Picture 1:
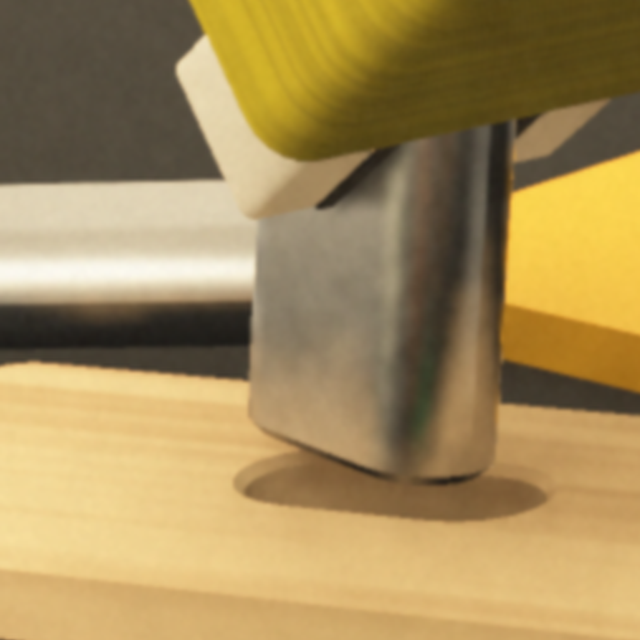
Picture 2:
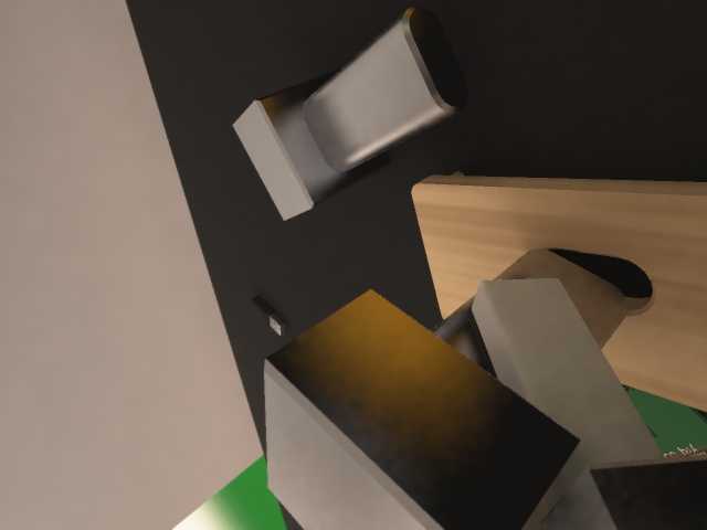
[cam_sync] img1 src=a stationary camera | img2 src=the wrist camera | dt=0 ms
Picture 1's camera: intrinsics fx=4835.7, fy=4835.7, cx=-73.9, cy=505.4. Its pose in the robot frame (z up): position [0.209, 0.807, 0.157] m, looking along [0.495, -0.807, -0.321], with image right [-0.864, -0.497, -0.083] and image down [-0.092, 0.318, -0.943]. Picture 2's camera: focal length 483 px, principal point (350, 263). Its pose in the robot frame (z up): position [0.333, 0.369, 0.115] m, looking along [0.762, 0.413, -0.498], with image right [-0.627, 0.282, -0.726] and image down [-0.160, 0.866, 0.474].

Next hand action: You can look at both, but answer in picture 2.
Swing the held oblong peg's tail end 7° further from the camera, pivoting on its tip. Twist it 25° anticlockwise, as seen from its tail end. Shift the held oblong peg 1.7 mm to the right and 1.4 mm nearer to the camera. Then push it straight in.
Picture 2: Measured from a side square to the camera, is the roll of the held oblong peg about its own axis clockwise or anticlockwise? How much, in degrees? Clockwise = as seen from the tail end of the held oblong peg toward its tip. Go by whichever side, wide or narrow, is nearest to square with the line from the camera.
13° anticlockwise
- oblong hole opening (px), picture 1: (393, 484)
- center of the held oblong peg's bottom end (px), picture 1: (369, 449)
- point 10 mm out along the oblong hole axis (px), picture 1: (387, 377)
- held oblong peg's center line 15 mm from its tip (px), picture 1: (378, 286)
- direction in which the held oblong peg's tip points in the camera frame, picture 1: [-0.03, 0.96, 0.29]
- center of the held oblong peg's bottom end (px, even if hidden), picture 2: (572, 285)
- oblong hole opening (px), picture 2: (587, 280)
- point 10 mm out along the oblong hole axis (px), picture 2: (566, 301)
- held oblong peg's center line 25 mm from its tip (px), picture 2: (522, 336)
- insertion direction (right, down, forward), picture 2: [0.73, -0.47, 0.50]
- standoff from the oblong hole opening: 3.1 mm
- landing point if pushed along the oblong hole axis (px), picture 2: (578, 279)
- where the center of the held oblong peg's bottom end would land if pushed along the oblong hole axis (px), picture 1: (371, 482)
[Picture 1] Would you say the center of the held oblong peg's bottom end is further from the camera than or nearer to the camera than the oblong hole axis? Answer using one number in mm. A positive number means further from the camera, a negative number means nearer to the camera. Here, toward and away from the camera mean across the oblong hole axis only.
0.9
